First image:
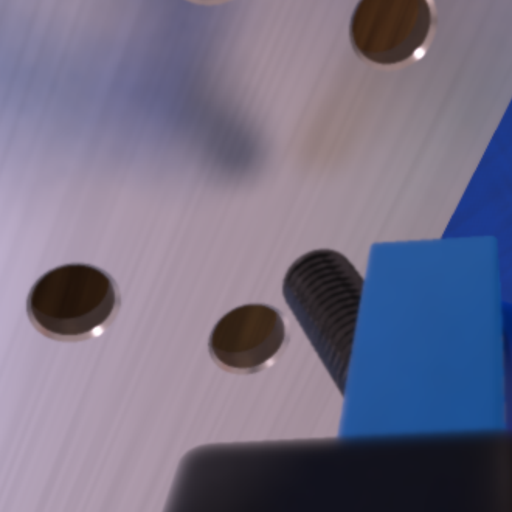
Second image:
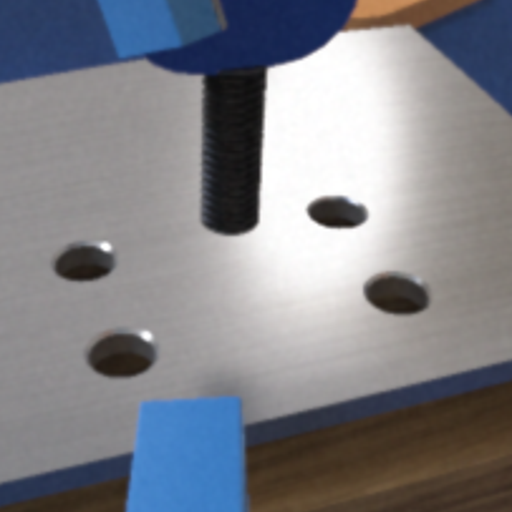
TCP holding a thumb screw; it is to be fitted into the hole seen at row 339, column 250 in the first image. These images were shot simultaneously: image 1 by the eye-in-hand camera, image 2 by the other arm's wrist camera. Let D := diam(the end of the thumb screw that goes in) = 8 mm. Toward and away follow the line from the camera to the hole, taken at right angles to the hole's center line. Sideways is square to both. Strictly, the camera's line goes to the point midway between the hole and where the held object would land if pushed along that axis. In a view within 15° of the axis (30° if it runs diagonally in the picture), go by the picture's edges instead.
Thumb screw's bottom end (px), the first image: (318, 281)
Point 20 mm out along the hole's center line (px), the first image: (301, 439)
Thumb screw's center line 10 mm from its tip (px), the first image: (349, 329)
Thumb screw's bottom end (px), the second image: (229, 220)
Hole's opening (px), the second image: (121, 352)
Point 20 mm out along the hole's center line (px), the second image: (112, 229)
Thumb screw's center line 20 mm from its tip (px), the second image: (234, 81)
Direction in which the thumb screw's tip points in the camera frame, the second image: [-0.01, 0.74, 0.67]
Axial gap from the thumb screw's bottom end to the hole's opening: 15 mm
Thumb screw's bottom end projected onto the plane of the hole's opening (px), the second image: (228, 310)
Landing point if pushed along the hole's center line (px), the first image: (275, 213)

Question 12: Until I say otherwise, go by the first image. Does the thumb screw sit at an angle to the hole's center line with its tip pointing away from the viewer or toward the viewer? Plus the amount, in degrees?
3° away

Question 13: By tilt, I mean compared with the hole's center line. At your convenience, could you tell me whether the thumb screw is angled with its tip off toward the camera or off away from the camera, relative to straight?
Away

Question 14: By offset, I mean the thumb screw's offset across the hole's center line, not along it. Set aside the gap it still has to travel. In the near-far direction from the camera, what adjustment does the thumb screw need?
Move it farther from the camera.
